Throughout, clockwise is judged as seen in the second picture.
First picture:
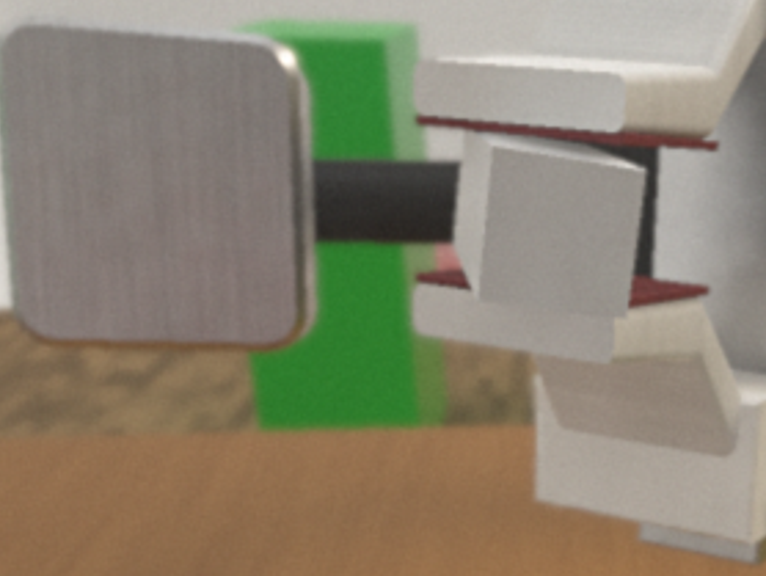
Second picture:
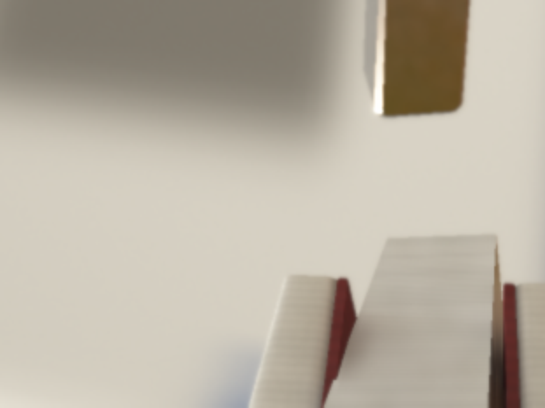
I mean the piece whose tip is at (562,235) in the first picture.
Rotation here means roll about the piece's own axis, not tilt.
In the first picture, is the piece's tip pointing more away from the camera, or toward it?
toward

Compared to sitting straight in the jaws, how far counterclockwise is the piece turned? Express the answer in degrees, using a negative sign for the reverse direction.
4
